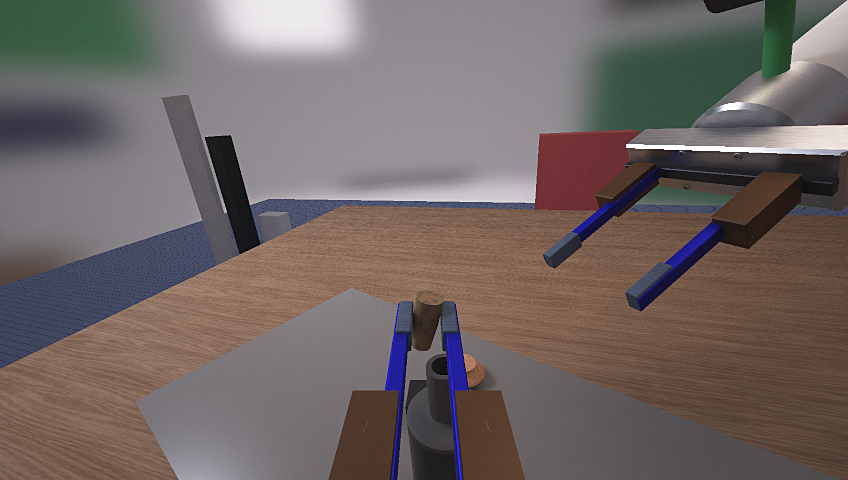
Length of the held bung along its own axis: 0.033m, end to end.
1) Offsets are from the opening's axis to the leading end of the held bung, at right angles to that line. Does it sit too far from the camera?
Yes.

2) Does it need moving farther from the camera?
No.

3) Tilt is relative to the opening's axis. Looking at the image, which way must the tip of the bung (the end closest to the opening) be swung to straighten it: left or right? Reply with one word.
right

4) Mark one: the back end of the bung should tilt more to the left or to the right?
left

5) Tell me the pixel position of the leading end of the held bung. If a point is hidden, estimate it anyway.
(421, 344)

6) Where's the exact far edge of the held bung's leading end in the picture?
(421, 338)

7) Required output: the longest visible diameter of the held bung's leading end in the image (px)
19 px

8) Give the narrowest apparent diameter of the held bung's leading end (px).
12 px

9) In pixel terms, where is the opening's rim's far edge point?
(443, 356)

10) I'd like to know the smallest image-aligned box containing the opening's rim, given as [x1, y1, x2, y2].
[431, 356, 457, 375]

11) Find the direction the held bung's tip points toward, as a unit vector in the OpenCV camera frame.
[-0.16, 0.92, 0.37]

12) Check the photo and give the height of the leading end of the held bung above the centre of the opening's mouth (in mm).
10 mm

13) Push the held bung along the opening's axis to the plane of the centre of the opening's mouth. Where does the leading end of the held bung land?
(422, 357)

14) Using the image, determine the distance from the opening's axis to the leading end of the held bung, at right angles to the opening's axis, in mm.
15 mm
